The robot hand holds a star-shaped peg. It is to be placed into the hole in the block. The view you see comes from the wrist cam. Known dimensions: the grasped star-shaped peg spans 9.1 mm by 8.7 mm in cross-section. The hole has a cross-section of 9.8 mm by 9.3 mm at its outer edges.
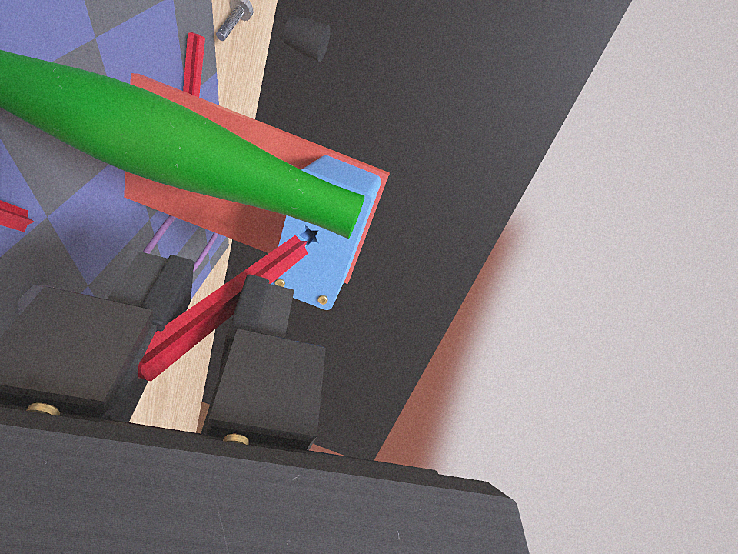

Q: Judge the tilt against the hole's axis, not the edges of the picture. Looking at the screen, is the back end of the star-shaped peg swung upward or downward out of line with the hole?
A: downward

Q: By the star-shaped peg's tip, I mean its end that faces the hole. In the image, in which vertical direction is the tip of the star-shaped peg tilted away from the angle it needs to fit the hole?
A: Up

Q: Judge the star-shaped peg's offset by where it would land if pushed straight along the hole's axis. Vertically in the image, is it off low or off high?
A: High

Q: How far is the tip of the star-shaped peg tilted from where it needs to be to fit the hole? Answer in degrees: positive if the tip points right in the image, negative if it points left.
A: +12°
